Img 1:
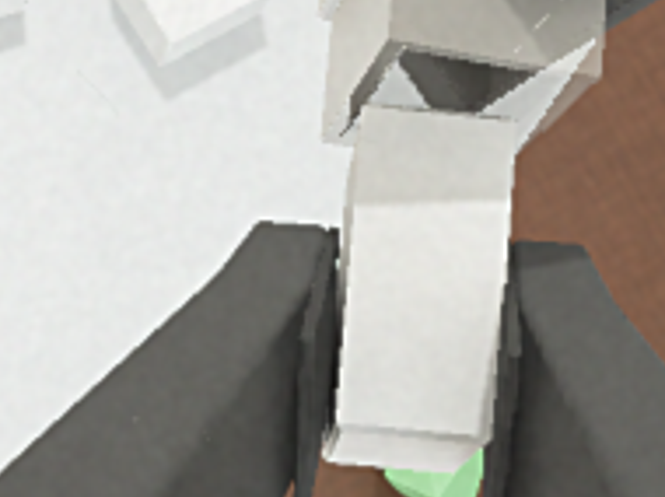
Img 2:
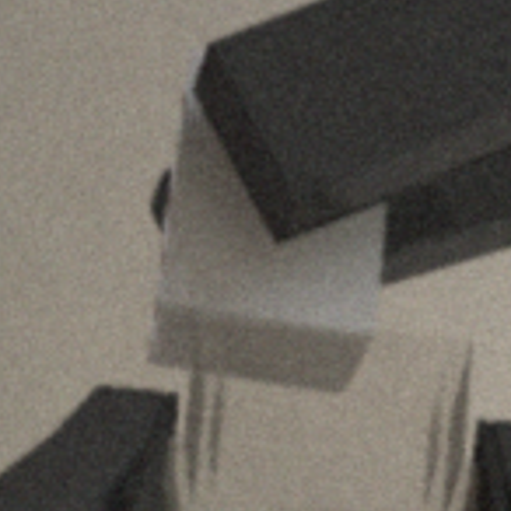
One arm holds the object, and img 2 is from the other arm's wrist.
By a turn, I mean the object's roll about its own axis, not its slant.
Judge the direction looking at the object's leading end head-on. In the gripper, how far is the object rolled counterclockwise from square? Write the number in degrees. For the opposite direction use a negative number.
5

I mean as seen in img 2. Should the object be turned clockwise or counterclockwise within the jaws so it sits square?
Clockwise
